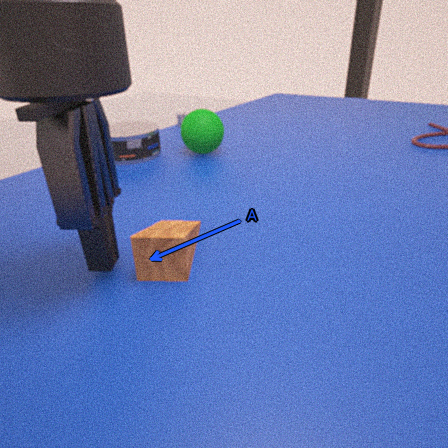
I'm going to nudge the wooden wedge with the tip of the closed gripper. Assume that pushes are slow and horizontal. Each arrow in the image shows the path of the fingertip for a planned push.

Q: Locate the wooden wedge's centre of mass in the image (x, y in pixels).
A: [169, 243]
